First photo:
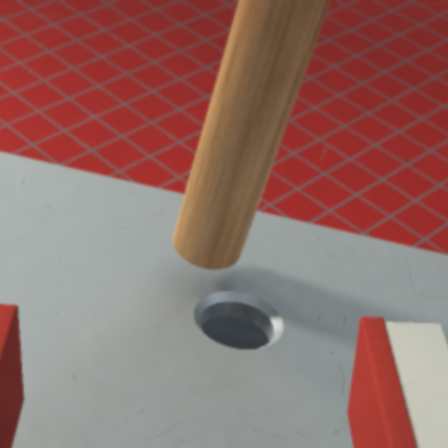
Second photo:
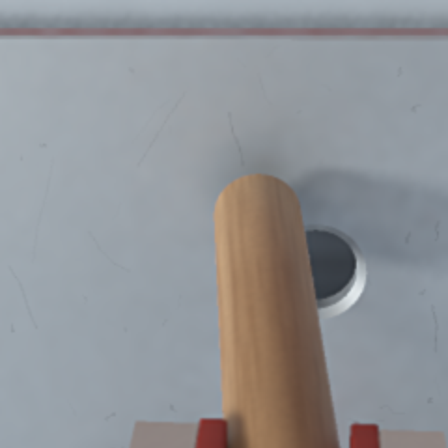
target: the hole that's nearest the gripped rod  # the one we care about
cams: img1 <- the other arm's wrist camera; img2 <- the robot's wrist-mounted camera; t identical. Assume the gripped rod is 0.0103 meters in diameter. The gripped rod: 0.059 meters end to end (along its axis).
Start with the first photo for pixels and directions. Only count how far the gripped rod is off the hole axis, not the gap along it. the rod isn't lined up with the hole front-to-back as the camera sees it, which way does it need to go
forward, toward the camera
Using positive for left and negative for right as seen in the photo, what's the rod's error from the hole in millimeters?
+7 mm
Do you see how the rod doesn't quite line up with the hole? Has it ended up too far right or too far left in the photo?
It's ended up too far left.
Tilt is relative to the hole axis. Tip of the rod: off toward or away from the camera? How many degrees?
Away, 7°
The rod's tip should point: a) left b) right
b
